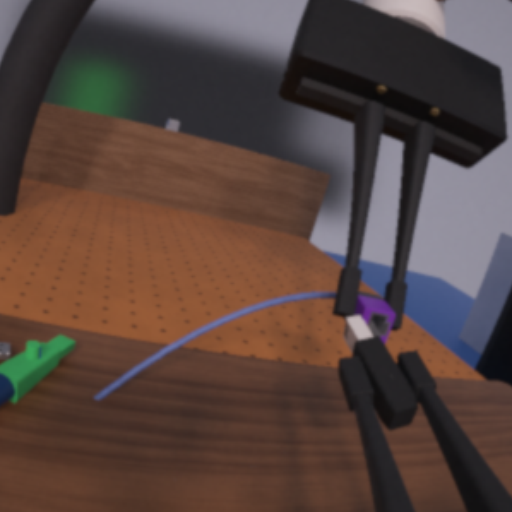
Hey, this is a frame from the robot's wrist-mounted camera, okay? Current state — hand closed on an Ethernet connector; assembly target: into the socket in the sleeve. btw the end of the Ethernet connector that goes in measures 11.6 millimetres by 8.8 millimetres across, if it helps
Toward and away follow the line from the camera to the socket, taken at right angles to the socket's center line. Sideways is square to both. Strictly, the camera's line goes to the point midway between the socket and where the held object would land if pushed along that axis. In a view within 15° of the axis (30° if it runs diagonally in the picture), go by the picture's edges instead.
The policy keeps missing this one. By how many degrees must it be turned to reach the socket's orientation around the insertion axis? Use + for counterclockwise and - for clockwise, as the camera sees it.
-17°

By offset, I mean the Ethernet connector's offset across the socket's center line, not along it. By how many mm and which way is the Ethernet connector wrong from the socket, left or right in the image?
9.1 mm left

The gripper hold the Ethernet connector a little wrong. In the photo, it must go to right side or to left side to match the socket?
Right side

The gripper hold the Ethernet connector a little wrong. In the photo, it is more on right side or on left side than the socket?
Left side

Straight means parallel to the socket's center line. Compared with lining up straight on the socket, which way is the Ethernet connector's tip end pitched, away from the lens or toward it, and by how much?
Toward the lens, 21°

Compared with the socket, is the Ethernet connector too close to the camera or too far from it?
Too close
